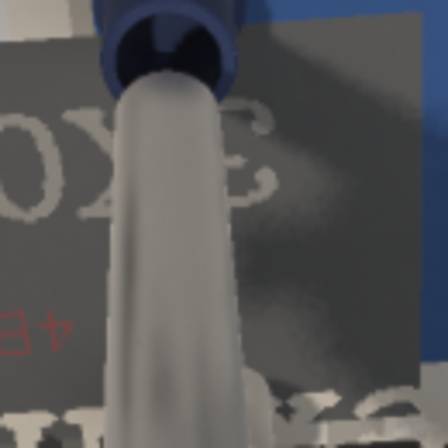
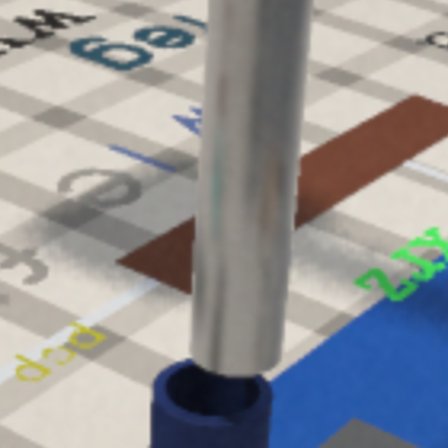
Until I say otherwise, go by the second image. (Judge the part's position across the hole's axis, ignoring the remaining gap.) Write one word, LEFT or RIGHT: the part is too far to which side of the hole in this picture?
RIGHT
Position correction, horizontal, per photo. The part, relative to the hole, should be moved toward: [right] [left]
Left
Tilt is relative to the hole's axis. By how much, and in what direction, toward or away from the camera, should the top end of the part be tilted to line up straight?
2° toward the camera
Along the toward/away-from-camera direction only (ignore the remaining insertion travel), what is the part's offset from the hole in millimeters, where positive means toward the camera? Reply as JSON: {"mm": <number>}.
{"mm": 2.7}
